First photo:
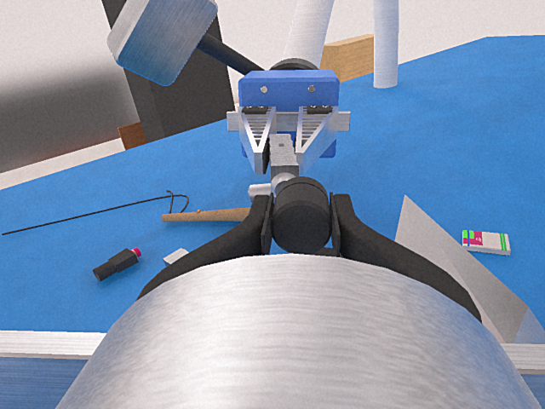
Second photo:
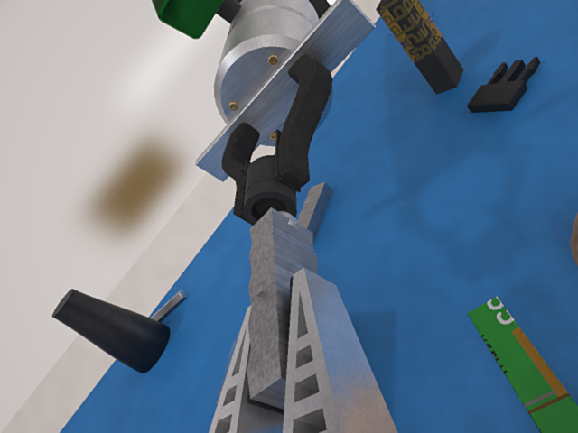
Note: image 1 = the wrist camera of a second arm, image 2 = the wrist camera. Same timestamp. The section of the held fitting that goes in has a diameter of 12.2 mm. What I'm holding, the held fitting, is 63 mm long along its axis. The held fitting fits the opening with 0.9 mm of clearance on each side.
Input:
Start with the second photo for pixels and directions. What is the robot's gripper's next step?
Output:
Swing the held fitting's tail end 3 deg left and 5 deg farther from the camera, pivoting on its tip. Shift the held fitting 4 mm left and 6 mm farther from the camera. Then push it straight in.
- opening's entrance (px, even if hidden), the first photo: (301, 201)
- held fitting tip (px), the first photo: (285, 190)
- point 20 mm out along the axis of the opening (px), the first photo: (302, 183)
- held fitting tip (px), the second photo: (280, 221)
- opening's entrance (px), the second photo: (270, 211)
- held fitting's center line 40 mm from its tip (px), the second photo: (288, 314)
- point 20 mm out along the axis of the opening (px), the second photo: (268, 251)
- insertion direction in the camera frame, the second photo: [0.00, -0.70, 0.72]
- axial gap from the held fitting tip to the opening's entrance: 10 mm
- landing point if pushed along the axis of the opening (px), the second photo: (281, 201)
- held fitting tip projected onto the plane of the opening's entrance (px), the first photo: (284, 200)
